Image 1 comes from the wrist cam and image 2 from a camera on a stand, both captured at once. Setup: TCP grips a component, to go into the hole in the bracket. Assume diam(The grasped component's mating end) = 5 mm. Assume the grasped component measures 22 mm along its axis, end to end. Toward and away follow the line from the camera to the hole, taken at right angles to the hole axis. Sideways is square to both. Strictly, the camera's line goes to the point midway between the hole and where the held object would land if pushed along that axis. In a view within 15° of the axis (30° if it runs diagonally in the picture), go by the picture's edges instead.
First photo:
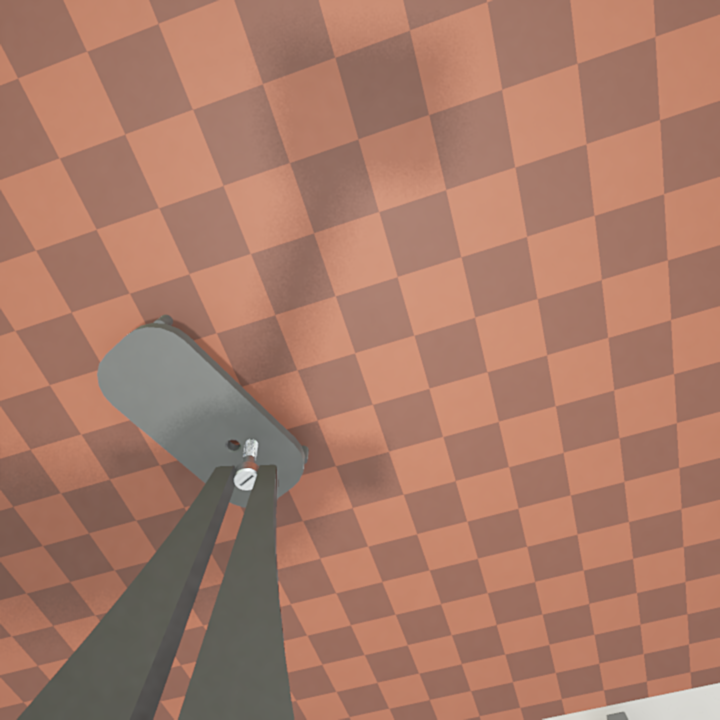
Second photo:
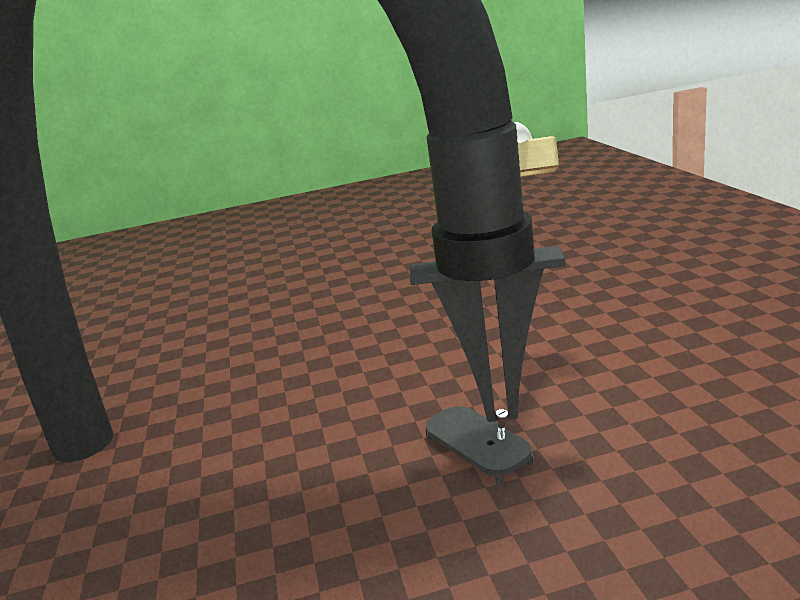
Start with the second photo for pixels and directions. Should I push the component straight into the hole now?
No. Tilt the component's back end 6.7° left and 2.9° farther from the camera, pivoting on its leading end. Move the component 8 mm left and 2 mm closer to the camera. Then push it straight in.
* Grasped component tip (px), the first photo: (251, 444)
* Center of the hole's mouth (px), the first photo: (233, 445)
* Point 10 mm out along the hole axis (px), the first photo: (227, 460)
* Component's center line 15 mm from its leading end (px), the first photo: (248, 468)
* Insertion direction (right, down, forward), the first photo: [-0.02, -0.39, 0.92]
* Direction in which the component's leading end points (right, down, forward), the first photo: [-0.13, -0.43, 0.89]
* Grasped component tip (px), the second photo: (500, 437)
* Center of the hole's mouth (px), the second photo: (490, 442)
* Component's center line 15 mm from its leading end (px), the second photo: (501, 421)
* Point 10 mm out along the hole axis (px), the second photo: (489, 431)
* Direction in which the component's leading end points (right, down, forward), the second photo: [0.03, 0.89, 0.46]
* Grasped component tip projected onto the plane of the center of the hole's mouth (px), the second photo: (501, 440)
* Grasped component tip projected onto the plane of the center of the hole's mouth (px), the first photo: (252, 441)

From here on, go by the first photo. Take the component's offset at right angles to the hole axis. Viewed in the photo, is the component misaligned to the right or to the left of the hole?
Right

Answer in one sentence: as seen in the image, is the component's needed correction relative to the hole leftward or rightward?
Its needed correction is leftward.
